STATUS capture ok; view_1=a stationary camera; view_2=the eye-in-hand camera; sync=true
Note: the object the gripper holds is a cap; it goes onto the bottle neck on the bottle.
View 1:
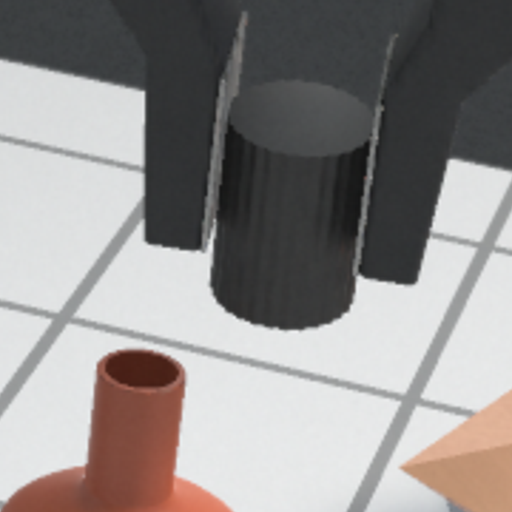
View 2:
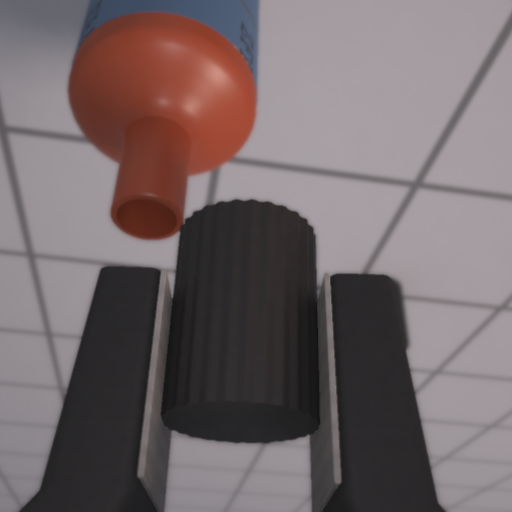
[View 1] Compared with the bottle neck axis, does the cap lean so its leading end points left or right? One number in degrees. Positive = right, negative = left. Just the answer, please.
1.0

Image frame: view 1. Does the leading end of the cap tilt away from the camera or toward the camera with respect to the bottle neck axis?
away

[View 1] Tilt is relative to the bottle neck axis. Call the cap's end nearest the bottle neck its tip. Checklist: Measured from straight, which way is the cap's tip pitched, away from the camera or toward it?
The tip is pitched 5.3° away from the camera.

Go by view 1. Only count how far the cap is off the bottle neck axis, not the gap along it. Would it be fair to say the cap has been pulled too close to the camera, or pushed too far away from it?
pushed

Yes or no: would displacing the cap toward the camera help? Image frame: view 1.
Yes
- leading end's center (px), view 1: (281, 289)
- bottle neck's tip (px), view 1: (141, 370)
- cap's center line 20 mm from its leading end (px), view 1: (298, 144)
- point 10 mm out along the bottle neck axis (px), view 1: (150, 295)
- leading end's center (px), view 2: (247, 239)
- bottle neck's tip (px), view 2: (146, 218)
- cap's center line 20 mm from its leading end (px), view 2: (241, 392)
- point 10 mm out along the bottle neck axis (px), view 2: (138, 275)
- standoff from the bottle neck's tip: 9 mm
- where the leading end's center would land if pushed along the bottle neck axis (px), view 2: (249, 184)
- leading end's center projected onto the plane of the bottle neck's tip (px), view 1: (272, 358)
